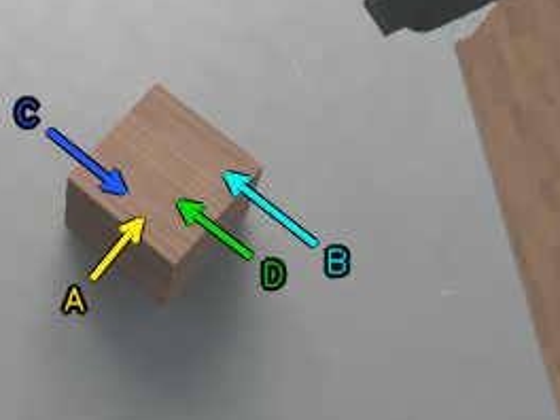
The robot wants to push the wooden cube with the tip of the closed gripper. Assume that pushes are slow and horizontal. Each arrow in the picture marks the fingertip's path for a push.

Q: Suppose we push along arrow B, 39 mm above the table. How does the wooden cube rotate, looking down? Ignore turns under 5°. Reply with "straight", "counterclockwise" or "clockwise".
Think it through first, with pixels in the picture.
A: The push goes from (313, 243) to (228, 175).
In the picture, it goes mostly left.
The center of mass is at (160, 196). Projected to the push's height, it's at (161, 189).
The push's line passes above the center of mass.
Pushing left, above the center of mass, turns it counterclockwise.
Answer: counterclockwise
